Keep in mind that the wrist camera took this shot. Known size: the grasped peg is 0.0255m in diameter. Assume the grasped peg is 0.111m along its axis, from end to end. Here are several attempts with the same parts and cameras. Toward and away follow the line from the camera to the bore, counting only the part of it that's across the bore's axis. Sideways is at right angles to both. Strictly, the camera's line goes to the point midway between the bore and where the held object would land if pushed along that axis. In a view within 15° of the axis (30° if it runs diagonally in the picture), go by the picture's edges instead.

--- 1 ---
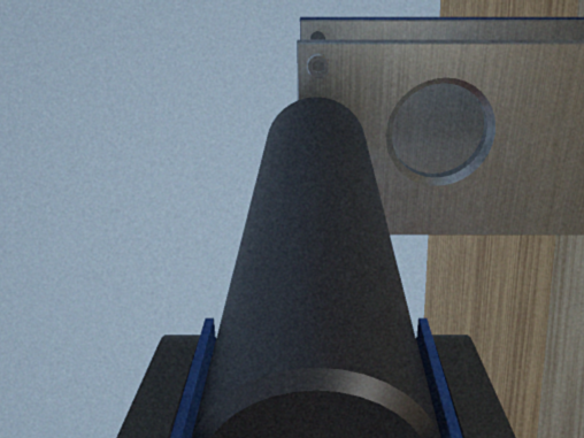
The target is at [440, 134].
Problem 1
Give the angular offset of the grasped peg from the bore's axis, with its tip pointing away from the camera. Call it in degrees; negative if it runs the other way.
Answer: 0.0
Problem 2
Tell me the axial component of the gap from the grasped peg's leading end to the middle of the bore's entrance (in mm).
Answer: 10.3

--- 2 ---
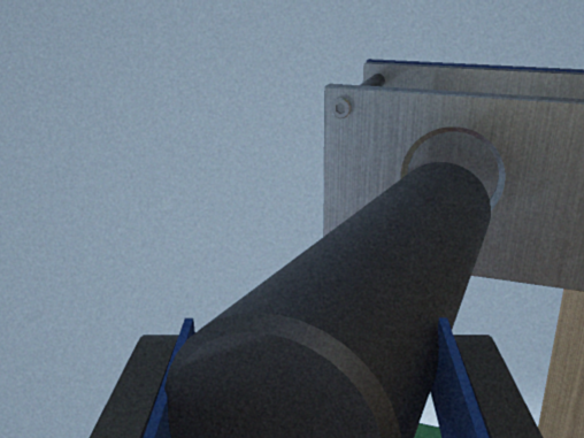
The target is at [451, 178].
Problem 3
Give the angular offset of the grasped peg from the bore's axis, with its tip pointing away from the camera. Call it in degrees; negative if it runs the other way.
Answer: 7.6
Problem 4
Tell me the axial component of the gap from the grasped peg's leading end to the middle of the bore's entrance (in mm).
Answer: 21.7

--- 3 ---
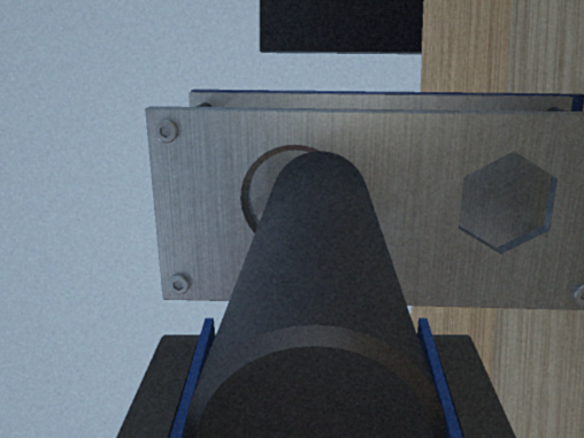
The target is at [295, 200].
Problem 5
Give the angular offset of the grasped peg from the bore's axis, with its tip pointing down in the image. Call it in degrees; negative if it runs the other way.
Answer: 1.6
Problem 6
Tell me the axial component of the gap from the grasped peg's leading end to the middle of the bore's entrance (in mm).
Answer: 0.7

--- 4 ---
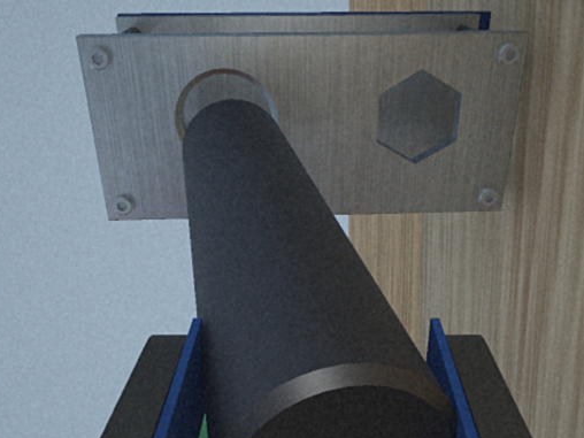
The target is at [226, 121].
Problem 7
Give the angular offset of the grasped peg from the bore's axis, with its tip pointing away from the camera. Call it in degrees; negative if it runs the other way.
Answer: 2.5
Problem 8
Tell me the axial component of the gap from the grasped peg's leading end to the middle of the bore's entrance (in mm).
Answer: 25.4

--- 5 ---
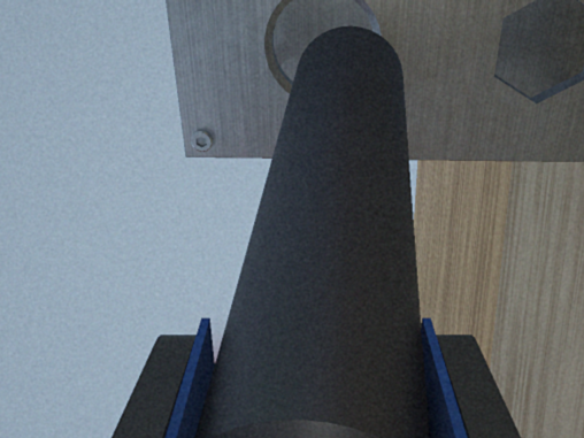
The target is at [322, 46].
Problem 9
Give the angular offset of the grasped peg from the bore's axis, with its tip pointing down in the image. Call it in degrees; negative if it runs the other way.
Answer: -6.4
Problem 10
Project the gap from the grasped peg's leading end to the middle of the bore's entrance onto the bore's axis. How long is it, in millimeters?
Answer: Hard to tell from nearly end-on: probably 3 to 20 mm. A side view would help.

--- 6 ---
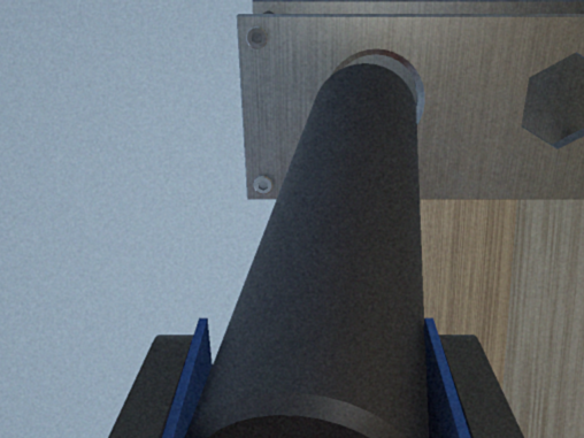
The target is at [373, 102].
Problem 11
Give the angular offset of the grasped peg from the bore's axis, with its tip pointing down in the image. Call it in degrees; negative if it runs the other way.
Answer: -5.7
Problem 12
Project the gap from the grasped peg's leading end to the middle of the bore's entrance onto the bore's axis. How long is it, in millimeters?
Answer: Hard to tell from nearly end-on: probably 17 to 37 mm. A side view would help.
